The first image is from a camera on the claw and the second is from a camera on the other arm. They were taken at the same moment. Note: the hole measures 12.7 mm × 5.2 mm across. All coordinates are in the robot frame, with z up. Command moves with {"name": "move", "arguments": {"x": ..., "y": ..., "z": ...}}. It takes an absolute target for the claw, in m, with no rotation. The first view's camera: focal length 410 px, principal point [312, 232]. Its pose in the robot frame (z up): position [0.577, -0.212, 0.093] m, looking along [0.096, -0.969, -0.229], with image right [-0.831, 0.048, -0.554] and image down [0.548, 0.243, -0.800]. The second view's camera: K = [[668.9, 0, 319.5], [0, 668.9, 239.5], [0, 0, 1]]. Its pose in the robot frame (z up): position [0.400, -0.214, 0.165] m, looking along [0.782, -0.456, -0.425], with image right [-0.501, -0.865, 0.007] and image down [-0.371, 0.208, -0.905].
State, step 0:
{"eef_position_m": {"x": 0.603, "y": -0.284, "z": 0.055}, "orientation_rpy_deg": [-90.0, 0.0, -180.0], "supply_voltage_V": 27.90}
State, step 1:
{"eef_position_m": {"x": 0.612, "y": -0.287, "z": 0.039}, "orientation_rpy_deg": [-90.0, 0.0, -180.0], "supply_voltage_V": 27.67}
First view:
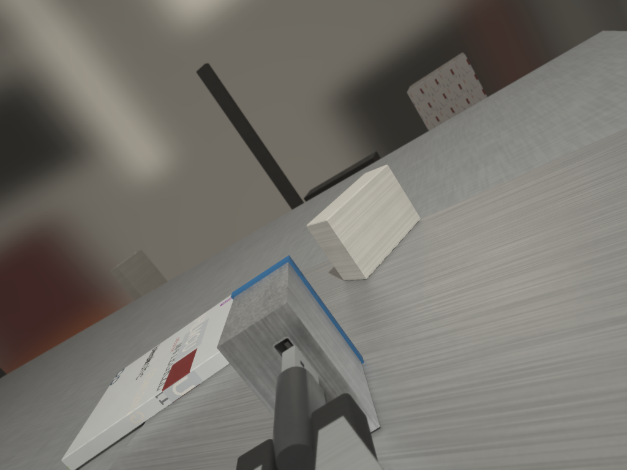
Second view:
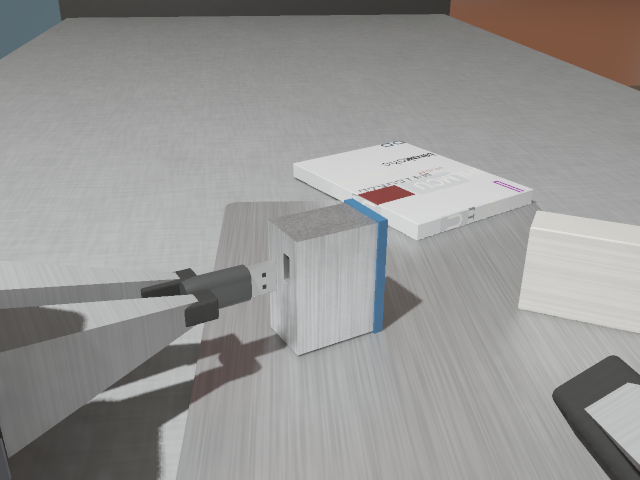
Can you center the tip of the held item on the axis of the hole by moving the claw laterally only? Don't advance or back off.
{"name": "move", "arguments": {"x": 0.615, "y": -0.287, "z": 0.039}}
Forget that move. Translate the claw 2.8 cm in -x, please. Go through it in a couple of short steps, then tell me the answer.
Now at {"x": 0.612, "y": -0.287, "z": 0.039}
Move by {"x": -0.028, "y": 0.000, "z": 0.000}
x: 0.612 - 0.028 = 0.584
y: -0.287 + 0.000 = -0.287
z: 0.039 + 0.000 = 0.039
Final answer: {"name": "move", "arguments": {"x": 0.584, "y": -0.287, "z": 0.039}}
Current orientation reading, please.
[-90.0, 0.0, -180.0]
